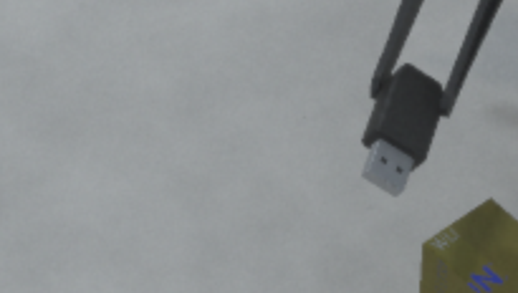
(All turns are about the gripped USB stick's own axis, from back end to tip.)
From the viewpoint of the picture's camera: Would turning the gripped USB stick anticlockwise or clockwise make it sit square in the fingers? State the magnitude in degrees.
Anticlockwise, 31.2 degrees
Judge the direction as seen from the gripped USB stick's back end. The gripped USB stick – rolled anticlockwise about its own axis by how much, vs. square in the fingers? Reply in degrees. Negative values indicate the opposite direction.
31.2
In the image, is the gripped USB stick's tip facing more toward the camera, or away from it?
Toward
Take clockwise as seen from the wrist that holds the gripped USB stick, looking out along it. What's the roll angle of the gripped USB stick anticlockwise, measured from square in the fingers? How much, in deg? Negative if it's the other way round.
31.2
